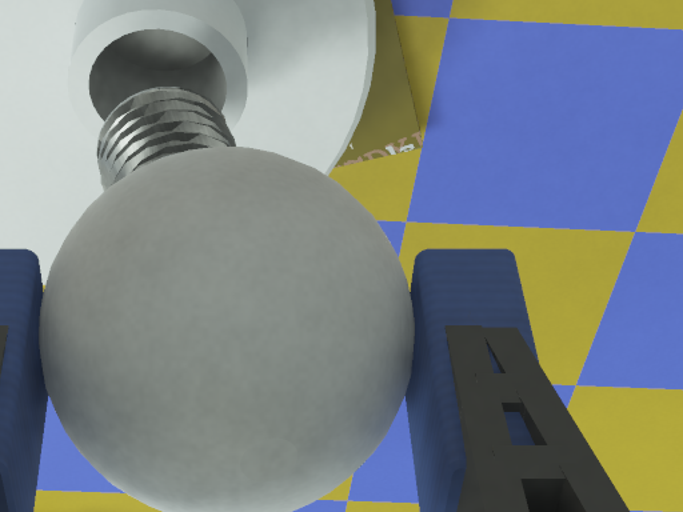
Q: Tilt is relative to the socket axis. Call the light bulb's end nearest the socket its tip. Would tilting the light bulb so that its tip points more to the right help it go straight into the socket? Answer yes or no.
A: yes
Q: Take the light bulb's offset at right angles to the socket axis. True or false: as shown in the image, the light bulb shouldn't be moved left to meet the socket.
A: False
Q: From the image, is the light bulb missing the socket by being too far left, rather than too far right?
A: No
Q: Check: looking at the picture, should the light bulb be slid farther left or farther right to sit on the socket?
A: Farther left
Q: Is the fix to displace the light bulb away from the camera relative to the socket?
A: No
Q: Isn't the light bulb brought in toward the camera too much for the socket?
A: No
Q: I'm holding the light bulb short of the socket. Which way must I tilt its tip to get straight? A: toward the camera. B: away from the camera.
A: A
